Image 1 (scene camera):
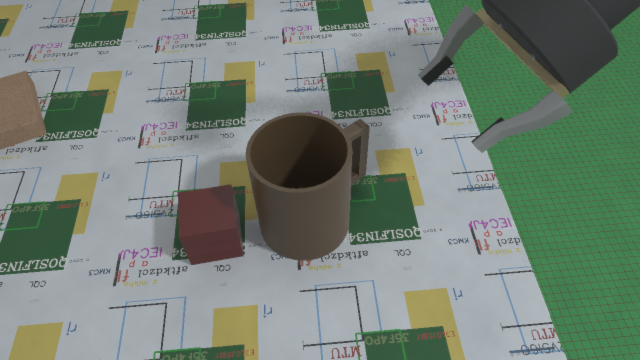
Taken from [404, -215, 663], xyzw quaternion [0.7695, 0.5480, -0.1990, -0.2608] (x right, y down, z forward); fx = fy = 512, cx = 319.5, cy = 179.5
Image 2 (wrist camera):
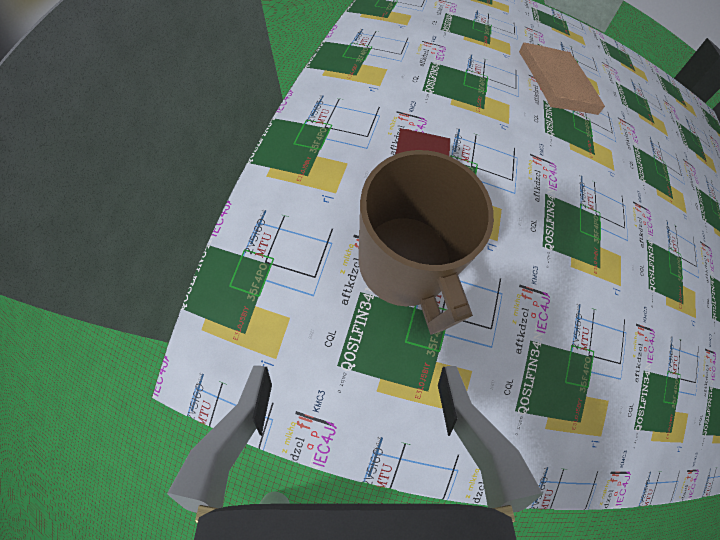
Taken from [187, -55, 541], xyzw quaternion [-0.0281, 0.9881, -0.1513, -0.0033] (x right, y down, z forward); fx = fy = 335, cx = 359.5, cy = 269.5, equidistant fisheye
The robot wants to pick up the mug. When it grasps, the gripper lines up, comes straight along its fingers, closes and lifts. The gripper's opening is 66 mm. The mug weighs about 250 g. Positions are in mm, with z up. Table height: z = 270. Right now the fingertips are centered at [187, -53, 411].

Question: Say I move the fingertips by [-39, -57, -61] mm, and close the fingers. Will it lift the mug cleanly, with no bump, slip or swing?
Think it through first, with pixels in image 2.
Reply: Open fingertips: [370, 281] and [476, 281]
Their height above the table: 80 mm
Way in: clear.
The fingers overlap it by 17 mm from their tips.
Width at the pads: 14 mm
Once gripped, the pads press on it head-on.
Weight: about 250 g
Center of mass: [416, 248]
The pads can hold that.
Answer: Yes

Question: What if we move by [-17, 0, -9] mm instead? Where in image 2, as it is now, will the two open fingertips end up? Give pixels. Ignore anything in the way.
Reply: [314, 379] and [472, 375]

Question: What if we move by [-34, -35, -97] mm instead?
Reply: [358, 326] and [453, 325]
